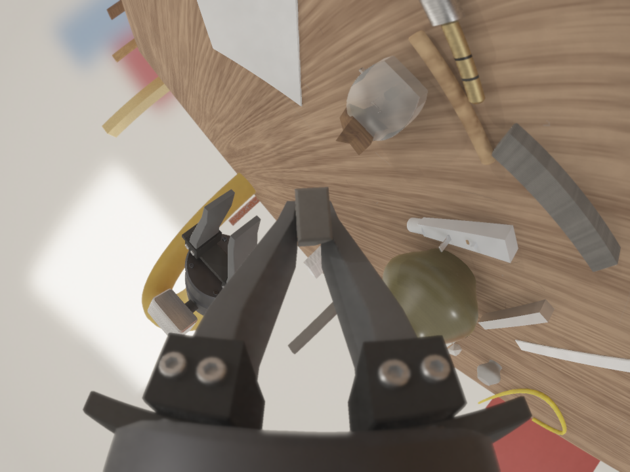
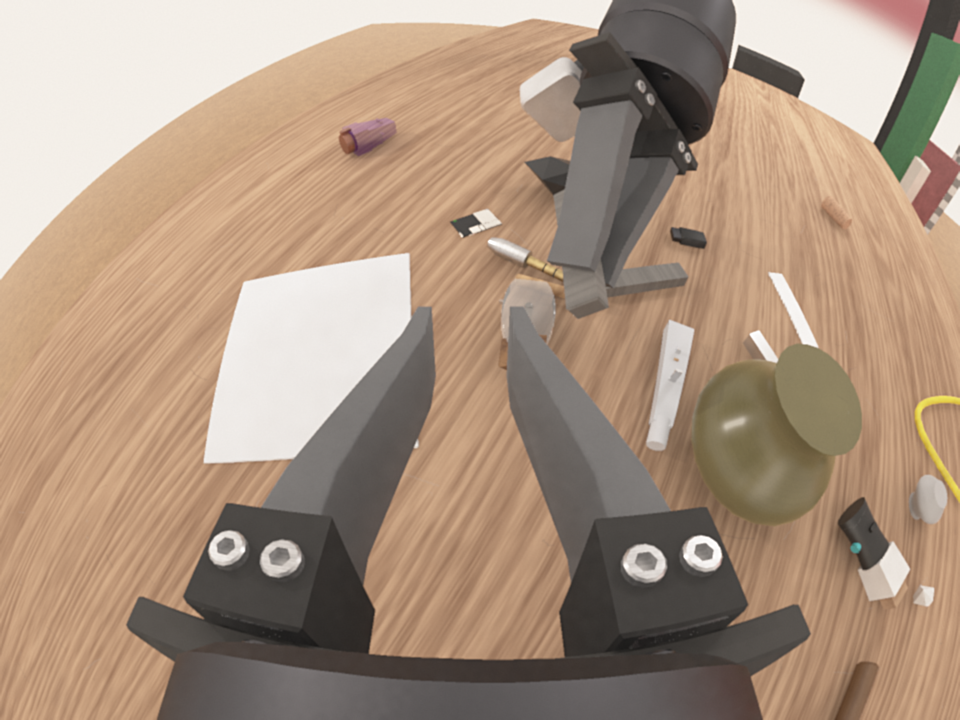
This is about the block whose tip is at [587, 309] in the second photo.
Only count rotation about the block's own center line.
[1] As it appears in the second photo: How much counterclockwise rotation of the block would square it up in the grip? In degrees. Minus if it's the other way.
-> 4.2
